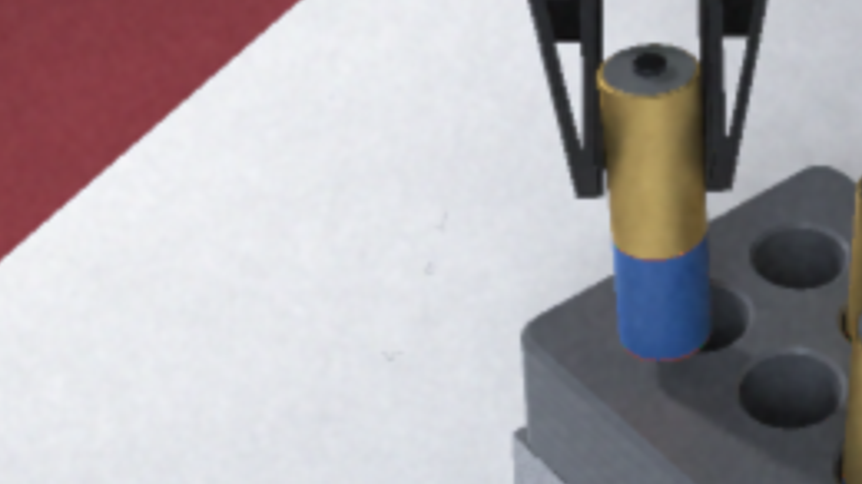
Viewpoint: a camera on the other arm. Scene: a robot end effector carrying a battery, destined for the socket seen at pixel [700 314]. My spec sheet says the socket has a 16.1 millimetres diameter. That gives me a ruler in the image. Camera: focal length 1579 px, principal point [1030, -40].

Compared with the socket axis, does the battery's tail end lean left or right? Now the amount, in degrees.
Left, 2°

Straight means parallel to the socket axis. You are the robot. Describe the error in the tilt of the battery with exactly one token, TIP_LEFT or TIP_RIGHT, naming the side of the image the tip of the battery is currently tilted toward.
TIP_RIGHT

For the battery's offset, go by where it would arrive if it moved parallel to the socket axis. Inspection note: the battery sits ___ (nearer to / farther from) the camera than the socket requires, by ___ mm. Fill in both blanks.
Nearer to, 8.1 mm
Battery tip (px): [665, 331]
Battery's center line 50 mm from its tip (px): [649, 68]
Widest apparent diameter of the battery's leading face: 93 px
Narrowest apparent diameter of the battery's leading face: 62 px
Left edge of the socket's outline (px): [650, 316]
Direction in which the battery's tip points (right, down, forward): [-0.07, 0.87, 0.50]
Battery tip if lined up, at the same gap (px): [700, 294]
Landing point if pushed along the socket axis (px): [666, 351]
